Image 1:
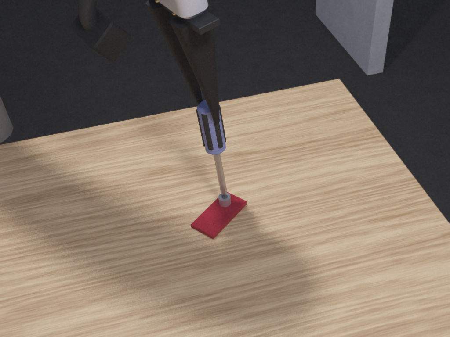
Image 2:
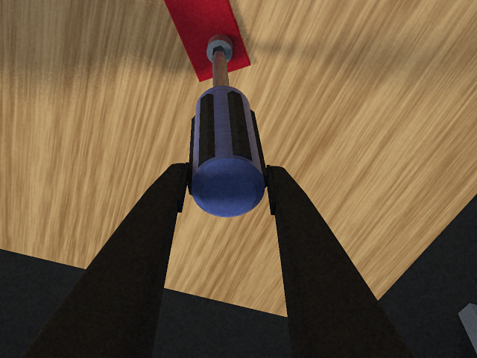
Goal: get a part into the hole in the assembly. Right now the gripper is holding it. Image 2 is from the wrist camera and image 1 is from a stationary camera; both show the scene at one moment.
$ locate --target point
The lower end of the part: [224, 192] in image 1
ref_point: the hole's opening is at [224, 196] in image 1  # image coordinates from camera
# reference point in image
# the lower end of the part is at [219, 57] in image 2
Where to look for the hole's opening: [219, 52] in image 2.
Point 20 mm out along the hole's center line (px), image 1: [223, 184]
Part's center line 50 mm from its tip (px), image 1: [217, 159]
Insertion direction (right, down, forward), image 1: [0.07, 0.74, 0.67]
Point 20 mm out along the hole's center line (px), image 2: [217, 66]
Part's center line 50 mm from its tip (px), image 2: [221, 95]
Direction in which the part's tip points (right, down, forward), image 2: [-0.06, -0.58, 0.81]
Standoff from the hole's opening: 6.0 mm
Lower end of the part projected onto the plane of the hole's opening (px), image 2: [219, 52]
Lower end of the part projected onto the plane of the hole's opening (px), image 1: [224, 196]
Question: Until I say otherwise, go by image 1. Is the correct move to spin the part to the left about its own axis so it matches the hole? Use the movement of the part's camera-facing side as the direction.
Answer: No
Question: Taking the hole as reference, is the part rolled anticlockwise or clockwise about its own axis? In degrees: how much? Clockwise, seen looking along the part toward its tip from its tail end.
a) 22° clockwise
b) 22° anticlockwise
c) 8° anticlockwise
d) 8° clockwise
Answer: a
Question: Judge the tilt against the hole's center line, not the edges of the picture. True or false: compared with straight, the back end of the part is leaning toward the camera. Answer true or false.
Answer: false
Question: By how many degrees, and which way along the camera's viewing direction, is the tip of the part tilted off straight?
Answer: 3° toward the camera
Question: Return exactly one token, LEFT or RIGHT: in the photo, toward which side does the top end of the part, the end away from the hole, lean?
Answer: LEFT
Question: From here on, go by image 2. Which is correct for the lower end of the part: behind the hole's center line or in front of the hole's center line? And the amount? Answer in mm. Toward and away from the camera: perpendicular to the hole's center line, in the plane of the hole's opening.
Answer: Behind, 0.1 mm
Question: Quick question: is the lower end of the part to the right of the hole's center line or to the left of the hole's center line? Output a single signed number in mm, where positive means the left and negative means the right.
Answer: -0.2
